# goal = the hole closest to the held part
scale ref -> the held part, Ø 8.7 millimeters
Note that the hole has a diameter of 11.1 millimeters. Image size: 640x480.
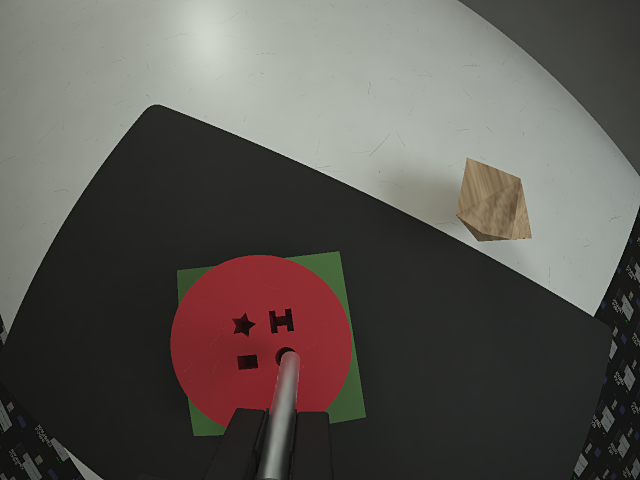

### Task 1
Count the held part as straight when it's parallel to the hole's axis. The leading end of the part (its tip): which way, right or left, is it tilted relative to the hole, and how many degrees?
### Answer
Right, 3°

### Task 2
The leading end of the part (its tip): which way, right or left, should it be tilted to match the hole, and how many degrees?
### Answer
Left, 3°

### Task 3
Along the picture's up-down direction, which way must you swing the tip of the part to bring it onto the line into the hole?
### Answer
Downward

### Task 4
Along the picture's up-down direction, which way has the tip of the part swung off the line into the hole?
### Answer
Upward

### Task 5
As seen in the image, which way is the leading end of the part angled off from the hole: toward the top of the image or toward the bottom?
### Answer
top

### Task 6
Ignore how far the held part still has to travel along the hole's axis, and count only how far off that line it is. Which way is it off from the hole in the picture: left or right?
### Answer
Right

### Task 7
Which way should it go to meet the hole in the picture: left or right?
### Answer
Left
